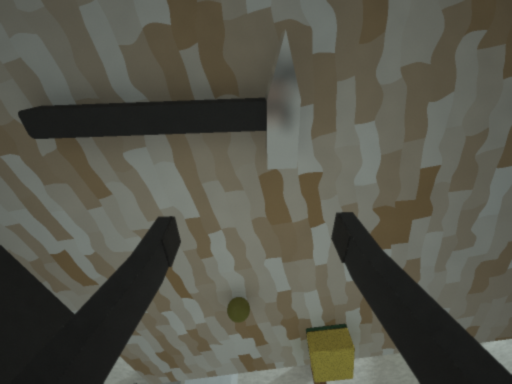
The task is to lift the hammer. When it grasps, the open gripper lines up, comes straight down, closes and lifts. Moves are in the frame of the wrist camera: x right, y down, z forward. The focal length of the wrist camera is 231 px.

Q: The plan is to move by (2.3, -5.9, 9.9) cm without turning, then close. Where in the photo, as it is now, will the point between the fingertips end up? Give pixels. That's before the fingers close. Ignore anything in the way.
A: (280, 147)

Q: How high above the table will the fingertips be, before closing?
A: 1.5 cm

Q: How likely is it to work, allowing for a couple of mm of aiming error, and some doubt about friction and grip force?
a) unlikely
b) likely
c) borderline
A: b

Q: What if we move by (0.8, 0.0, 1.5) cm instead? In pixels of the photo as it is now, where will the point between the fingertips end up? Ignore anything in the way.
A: (270, 223)

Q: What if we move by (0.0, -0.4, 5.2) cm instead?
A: (255, 211)

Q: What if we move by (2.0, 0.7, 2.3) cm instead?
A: (289, 233)

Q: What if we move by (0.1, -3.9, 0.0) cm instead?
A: (258, 149)

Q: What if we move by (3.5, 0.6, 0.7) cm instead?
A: (322, 237)

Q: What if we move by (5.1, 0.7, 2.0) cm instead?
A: (341, 234)

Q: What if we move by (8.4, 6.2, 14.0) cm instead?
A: (331, 264)
